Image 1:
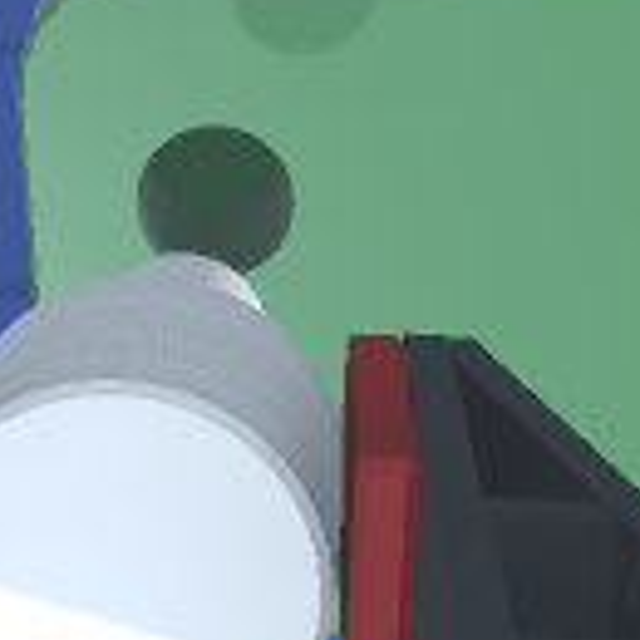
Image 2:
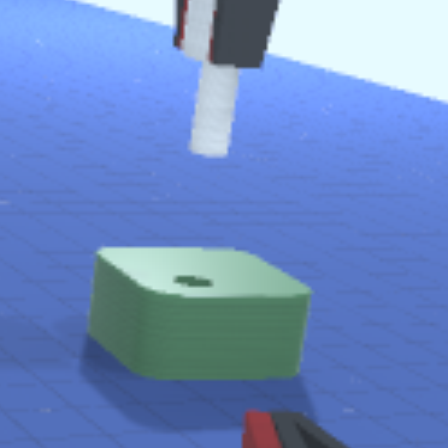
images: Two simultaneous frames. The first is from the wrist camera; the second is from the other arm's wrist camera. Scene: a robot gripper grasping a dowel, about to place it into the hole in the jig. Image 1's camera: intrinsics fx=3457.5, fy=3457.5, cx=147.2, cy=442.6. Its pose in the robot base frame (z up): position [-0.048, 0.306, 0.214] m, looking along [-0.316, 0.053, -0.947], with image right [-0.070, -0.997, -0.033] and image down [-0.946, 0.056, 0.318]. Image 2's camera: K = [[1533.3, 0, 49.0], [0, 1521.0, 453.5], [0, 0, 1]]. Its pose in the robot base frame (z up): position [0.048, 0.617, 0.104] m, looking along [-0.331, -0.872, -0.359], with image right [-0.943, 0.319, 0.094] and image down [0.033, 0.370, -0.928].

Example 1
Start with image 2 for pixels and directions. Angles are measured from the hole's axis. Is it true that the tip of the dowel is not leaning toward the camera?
Yes

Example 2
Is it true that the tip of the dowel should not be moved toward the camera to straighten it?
No

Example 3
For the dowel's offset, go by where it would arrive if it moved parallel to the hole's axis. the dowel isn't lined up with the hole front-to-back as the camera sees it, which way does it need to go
back, away from the camera

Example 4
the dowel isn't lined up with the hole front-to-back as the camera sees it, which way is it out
forward, toward the camera

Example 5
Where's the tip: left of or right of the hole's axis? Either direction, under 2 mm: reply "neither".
neither
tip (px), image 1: (183, 333)
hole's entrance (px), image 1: (214, 202)
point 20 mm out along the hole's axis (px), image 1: (209, 299)
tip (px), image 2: (208, 151)
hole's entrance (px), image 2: (193, 281)
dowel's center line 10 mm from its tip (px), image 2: (215, 105)
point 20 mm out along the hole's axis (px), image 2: (205, 194)
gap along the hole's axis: 30 mm
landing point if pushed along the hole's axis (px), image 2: (190, 282)
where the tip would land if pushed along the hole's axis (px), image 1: (195, 185)
